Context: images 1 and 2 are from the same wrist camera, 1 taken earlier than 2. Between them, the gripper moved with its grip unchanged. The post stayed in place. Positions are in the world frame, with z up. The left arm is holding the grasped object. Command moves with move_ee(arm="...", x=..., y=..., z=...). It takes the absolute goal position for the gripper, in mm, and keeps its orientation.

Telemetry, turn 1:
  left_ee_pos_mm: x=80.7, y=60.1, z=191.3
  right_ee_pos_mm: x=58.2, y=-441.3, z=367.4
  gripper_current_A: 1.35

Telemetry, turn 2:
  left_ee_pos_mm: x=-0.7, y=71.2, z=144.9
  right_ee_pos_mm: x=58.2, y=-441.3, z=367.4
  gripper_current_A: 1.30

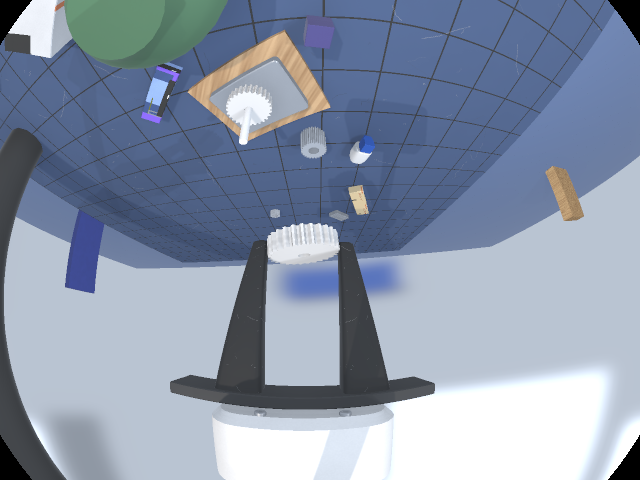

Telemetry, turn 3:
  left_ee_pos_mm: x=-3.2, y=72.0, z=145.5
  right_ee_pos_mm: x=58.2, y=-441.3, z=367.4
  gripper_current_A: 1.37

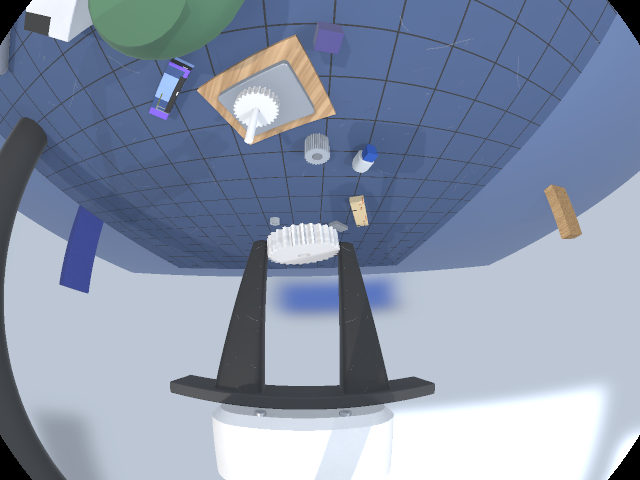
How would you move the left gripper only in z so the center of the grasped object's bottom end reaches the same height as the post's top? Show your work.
Now at x=-3.2, y=72.0, z=145.5
Move by x=0.0, y=0.0, z=-74.9
x: -3.2 + 0.0 = -3.2
y: 72.0 + 0.0 = 72.0
z: 145.5 - 74.9 = 70.6
Answer: move_ee(arm="left", x=-3.2, y=72.0, z=70.6)
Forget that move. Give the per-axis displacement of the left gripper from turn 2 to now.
x=-2.5, y=0.8, z=0.6
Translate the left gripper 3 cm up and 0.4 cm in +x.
move_ee(arm="left", x=0.8, y=72.0, z=175.5)
